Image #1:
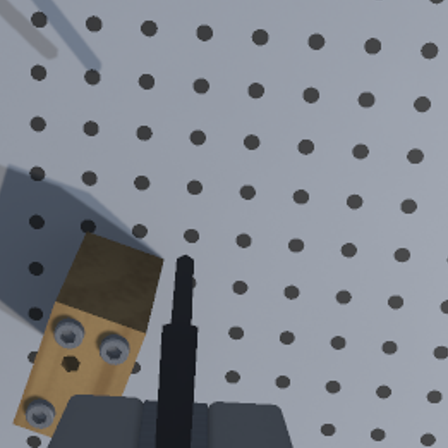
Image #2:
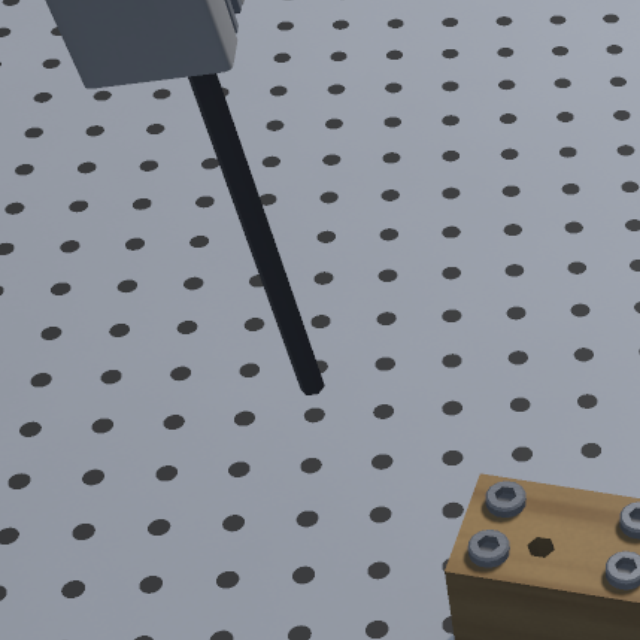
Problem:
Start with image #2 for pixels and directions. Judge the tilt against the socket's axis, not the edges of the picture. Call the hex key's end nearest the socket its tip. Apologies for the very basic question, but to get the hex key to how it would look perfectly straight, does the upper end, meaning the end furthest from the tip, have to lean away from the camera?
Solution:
No

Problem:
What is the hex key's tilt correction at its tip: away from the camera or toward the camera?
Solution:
The tip needs 4° away from the camera.

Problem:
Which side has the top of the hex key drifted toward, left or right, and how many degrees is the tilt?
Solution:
Left, 6°

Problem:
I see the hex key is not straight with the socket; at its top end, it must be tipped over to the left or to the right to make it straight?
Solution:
It must be tipped to the right.

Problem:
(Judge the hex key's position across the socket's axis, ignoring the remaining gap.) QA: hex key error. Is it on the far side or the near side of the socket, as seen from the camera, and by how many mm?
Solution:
Far side, 27.2 mm

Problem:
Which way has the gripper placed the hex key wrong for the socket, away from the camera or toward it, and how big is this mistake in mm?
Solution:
Away from the camera, 27.2 mm.

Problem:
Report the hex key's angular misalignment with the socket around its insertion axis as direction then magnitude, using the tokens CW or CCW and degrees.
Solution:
CCW 16

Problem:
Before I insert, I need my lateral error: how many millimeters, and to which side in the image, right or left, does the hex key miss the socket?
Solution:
30.1 mm, left

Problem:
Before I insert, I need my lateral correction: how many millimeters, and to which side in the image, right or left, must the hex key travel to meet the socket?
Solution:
30.1 mm, right
